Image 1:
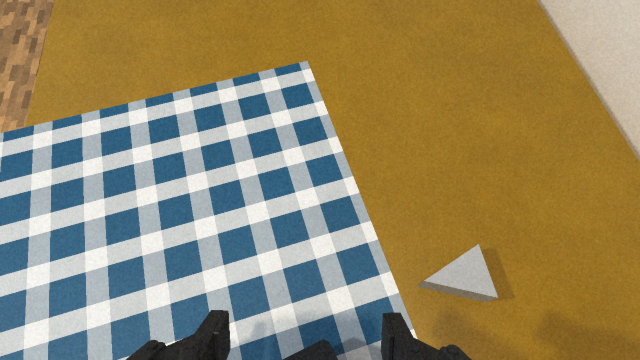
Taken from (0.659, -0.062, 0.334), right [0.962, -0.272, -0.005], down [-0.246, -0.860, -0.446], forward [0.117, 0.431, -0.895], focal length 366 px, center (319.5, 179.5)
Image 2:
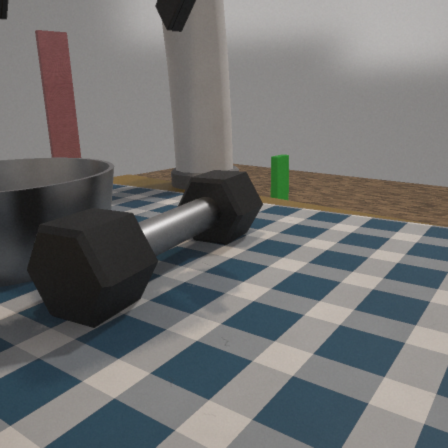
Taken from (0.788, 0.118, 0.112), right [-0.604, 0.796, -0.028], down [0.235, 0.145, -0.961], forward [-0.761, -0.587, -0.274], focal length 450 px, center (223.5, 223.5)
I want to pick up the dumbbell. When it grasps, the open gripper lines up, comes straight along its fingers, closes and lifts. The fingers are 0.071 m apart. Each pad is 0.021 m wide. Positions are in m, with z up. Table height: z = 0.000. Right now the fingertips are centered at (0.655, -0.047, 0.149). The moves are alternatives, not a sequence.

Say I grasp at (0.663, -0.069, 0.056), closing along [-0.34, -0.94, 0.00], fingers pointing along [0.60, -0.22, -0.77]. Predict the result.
It slips out of the fingers as they lift.

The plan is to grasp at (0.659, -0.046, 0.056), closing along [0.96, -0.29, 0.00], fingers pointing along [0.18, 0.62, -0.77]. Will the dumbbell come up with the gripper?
No
